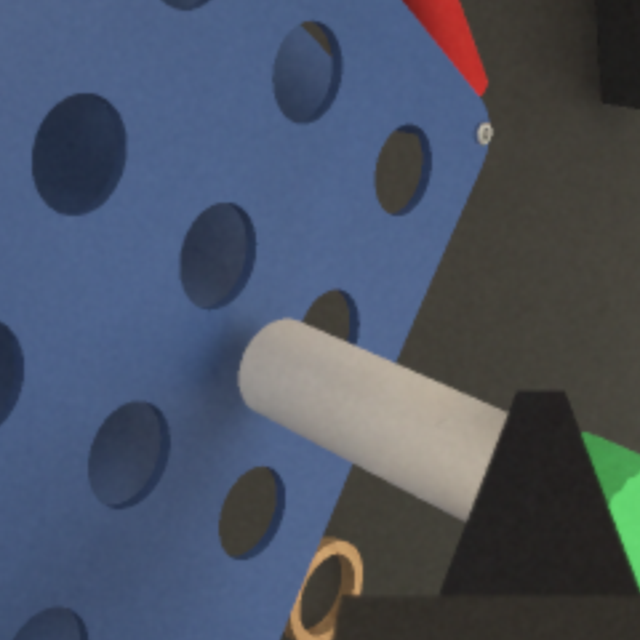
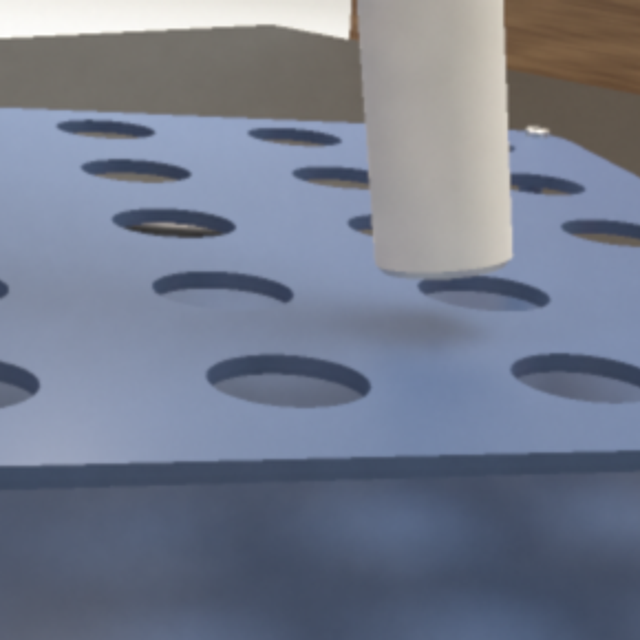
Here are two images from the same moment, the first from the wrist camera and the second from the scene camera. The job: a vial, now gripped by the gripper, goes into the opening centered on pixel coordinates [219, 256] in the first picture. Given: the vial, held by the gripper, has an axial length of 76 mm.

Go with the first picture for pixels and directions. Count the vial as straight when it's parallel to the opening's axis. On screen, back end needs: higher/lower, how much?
Higher, 6°
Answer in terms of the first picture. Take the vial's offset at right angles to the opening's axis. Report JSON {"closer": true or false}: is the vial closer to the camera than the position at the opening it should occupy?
{"closer": false}
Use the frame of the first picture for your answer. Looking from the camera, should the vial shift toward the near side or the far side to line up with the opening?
Near side
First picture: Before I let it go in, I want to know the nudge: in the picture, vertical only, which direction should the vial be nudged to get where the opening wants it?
Up
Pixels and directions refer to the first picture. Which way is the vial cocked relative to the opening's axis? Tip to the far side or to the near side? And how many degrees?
Far side, 8°
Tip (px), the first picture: [274, 365]
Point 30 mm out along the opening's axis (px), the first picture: [360, 291]
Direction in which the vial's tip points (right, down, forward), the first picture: [-0.75, -0.35, 0.56]
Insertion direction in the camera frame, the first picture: [-0.85, -0.27, 0.45]
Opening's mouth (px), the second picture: [484, 292]
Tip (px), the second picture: [444, 267]
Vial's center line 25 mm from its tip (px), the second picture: [432, 53]
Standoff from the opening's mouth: 7.5 mm
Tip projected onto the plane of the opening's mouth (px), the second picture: [438, 326]
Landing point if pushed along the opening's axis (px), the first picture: [243, 355]
